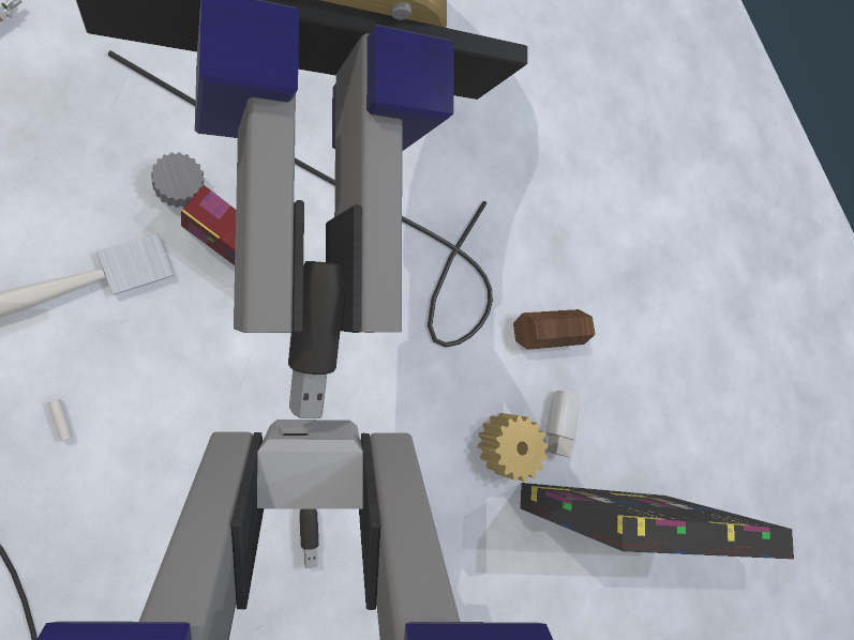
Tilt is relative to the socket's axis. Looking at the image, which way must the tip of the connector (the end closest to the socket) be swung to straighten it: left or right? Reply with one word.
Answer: right

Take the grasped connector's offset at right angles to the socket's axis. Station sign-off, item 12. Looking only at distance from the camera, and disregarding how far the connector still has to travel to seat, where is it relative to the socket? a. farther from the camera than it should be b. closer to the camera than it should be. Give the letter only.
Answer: b

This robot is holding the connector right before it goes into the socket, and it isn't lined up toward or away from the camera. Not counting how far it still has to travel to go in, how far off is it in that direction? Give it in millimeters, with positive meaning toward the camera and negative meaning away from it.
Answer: +3.6 mm

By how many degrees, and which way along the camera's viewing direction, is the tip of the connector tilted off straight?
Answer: 8° away from the camera

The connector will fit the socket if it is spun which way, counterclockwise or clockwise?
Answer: clockwise

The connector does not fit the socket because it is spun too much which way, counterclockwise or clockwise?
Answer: counterclockwise

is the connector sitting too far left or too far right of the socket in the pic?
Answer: too far right
